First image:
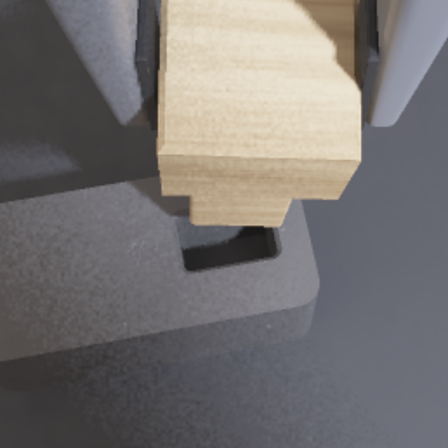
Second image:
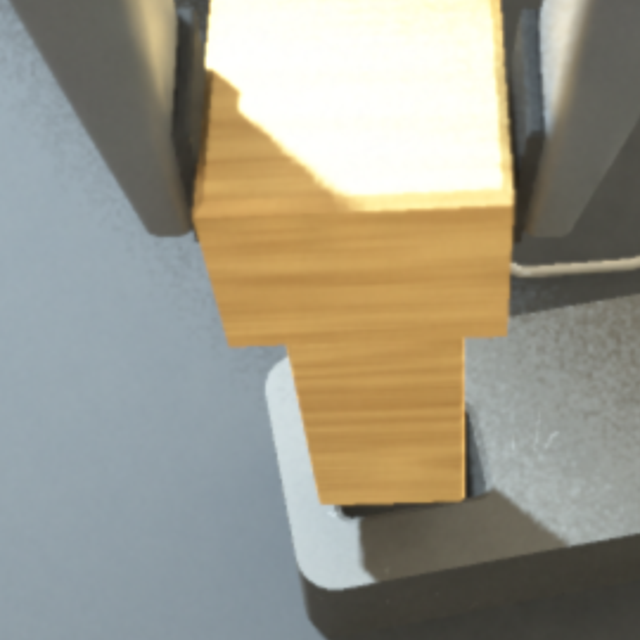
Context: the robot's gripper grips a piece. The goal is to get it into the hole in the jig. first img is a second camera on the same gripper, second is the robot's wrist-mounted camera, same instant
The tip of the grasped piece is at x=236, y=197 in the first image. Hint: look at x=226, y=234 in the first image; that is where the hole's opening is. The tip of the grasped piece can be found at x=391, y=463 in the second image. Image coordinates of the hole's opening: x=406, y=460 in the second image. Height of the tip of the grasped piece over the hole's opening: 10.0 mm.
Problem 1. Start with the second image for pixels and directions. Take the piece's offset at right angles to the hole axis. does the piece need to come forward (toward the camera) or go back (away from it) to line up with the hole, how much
back, 4.6 mm
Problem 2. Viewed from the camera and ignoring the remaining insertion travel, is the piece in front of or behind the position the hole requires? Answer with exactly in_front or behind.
in_front
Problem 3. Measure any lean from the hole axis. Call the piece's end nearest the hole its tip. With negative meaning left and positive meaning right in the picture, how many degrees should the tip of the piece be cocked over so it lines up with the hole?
-5°
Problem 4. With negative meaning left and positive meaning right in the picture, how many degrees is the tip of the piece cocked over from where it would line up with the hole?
5°
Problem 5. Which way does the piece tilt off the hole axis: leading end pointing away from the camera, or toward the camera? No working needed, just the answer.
Toward
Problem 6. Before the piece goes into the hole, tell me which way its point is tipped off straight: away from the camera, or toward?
Toward
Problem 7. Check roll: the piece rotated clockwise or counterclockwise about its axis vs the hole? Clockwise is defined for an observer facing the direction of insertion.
Clockwise
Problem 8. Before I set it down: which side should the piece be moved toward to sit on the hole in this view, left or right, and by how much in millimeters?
Right, 2.2 millimeters
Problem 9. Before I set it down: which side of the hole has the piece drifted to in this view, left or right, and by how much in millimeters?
Left, 2.2 millimeters
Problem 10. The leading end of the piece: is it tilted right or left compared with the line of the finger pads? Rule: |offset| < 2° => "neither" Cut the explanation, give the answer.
Right
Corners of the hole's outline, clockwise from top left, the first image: x=174, y=214, x=266, y=198, x=278, y=253, x=184, y=270
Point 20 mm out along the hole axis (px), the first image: x=223, y=196
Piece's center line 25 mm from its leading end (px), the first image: x=243, y=161
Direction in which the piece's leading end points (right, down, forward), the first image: [-0.08, 0.16, 0.98]
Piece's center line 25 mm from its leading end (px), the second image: x=380, y=361
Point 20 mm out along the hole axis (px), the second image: x=411, y=405
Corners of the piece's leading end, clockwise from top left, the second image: x=320, y=428, x=461, y=423, x=464, y=500, x=318, y=505
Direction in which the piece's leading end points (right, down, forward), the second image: [0.07, 0.47, 0.88]
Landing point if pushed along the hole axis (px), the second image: x=389, y=488
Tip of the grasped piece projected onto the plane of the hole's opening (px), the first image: x=237, y=216
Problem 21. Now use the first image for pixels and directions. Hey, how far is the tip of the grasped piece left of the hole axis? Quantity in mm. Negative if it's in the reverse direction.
-2.9
